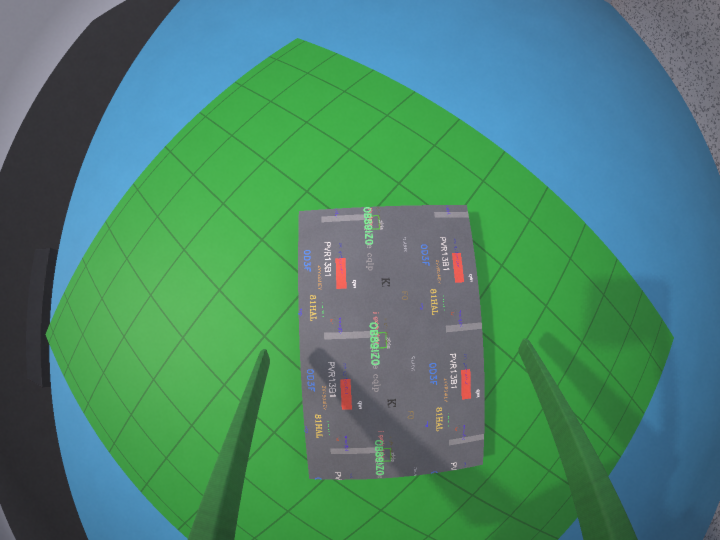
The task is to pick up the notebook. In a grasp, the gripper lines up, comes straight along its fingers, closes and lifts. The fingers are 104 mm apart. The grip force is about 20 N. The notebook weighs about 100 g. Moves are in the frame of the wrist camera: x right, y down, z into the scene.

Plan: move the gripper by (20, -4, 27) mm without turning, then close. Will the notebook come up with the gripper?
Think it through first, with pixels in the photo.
Open fingertips: (325, 332) and (527, 322)
Their height above the table: 4 mm
Way in: a finger hits the notebook at (323, 359).
Answer: No
